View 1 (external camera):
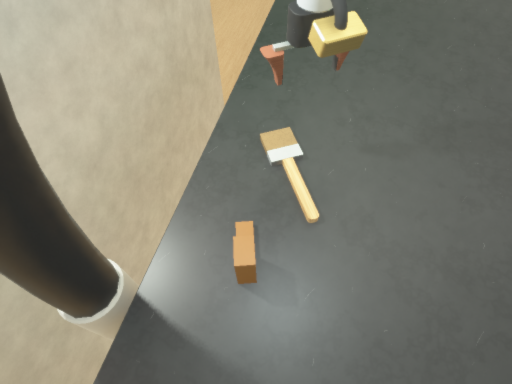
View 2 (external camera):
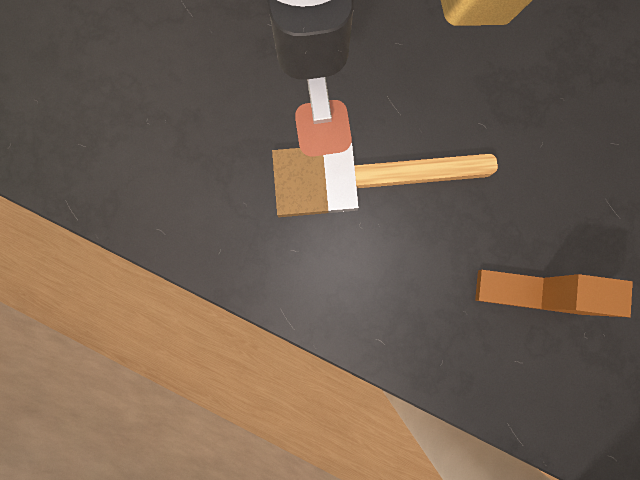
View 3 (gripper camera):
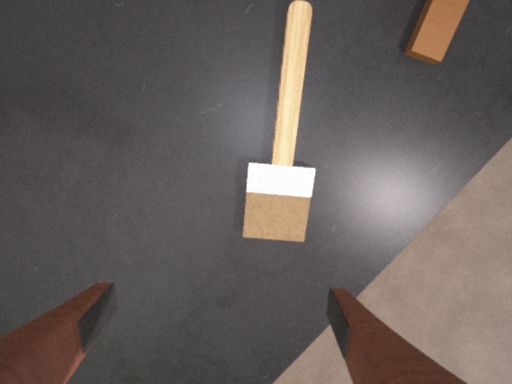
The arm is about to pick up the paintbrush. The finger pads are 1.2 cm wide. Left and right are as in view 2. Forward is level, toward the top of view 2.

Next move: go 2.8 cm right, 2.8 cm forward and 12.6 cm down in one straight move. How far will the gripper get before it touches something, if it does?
All the way
